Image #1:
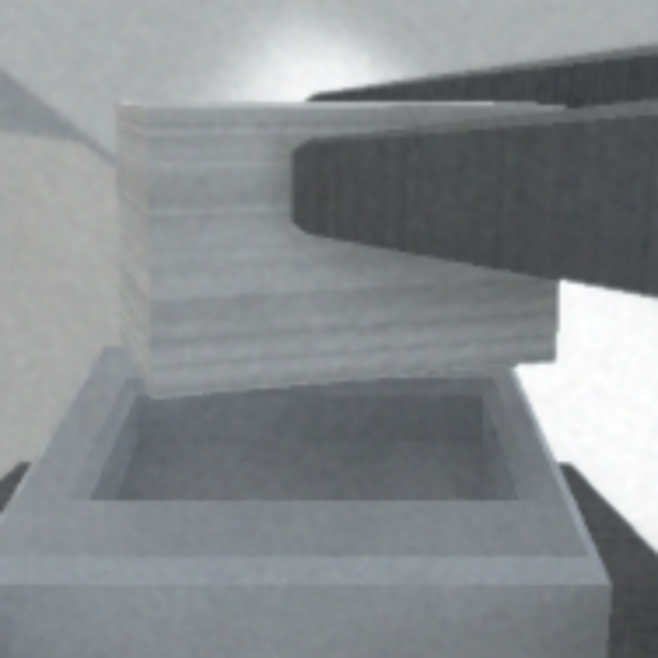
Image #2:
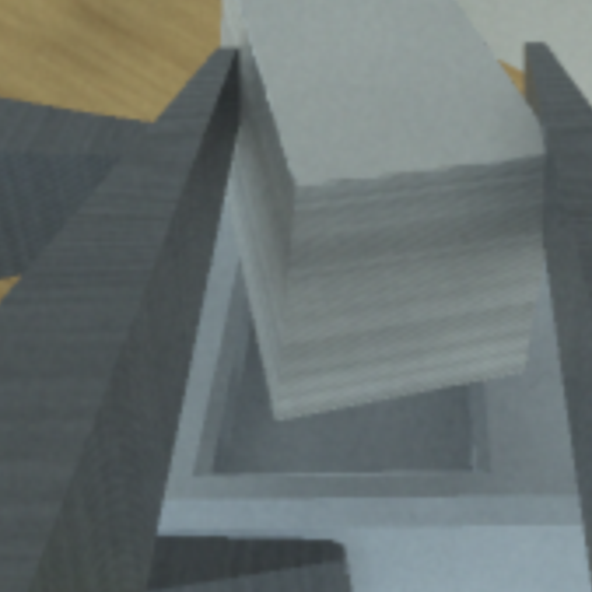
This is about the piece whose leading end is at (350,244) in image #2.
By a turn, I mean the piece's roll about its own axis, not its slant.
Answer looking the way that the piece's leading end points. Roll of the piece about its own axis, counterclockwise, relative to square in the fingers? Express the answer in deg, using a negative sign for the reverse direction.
17.9
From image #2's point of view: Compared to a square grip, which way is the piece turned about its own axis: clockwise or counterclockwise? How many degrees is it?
Counterclockwise, 17.9°
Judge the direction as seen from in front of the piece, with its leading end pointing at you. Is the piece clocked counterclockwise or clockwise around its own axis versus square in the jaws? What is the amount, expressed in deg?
Clockwise, 17.9°
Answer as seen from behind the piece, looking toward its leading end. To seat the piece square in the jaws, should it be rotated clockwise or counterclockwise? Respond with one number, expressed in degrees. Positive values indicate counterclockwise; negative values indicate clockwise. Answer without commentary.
-17.9
